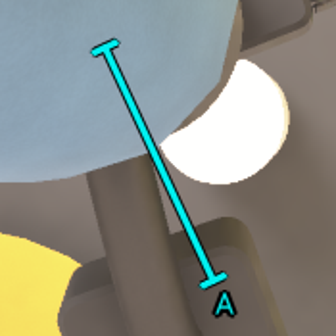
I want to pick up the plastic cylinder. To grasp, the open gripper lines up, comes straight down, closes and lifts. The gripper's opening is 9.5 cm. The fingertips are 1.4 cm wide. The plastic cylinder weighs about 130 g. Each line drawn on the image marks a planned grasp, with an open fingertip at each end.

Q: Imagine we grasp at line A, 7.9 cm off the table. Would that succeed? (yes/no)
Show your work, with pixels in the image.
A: Open fingertips: (105, 47) and (213, 280)
Way in: clear.
The fingers overlap it by 0.5 cm from their tips.
They meet a corner or a slope.
That's too steep for friction to hold.
Answer: no
